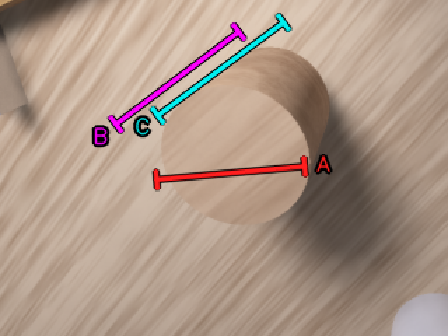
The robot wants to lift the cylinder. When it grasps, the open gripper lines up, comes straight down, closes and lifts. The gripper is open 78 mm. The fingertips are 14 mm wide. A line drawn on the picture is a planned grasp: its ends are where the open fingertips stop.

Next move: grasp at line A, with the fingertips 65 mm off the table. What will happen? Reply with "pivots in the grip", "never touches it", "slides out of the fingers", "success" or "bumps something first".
bumps something first
